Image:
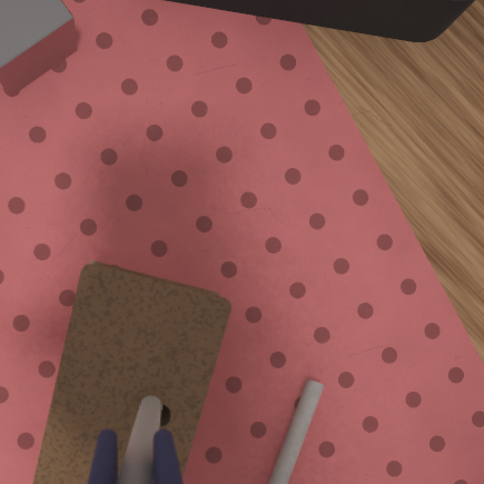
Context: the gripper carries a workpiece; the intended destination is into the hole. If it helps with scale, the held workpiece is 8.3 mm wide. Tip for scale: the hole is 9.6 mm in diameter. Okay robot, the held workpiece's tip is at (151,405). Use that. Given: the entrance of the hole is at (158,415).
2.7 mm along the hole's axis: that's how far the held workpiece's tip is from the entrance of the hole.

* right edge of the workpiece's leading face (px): (160,404)
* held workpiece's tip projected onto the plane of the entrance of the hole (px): (150,403)
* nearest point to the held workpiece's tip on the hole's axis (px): (159,417)
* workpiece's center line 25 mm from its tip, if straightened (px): (153,427)
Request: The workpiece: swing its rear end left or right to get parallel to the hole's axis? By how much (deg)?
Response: 5 degrees right
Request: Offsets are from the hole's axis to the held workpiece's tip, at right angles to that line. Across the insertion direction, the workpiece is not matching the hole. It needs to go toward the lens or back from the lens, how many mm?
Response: Back from the lens, 5.2 mm.
